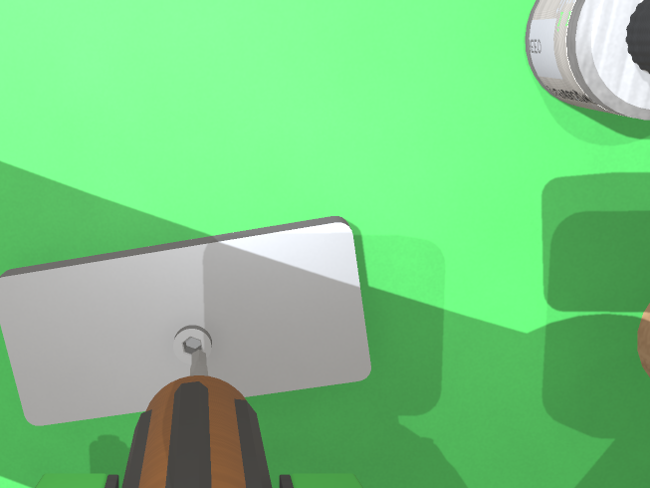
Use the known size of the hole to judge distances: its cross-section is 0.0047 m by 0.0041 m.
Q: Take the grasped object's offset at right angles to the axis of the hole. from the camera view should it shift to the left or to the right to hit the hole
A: to the left
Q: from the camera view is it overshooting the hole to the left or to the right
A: to the right
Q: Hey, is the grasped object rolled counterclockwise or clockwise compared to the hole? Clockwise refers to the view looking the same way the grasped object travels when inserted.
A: clockwise
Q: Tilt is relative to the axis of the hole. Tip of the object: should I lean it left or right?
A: Right.
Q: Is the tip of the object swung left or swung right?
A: It's swung left.
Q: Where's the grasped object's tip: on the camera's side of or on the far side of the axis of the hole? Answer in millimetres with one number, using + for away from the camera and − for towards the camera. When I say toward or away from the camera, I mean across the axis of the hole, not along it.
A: -1
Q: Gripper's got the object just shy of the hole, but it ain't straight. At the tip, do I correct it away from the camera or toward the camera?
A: Toward
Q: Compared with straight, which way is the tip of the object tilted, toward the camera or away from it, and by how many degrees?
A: Away from the camera, 7°
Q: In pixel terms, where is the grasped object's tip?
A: [198, 357]
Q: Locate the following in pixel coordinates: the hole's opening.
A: [192, 346]
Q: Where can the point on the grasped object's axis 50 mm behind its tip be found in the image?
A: [198, 436]
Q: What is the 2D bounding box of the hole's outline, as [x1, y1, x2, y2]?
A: [183, 338, 201, 355]
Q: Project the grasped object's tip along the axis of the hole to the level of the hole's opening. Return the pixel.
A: [201, 345]
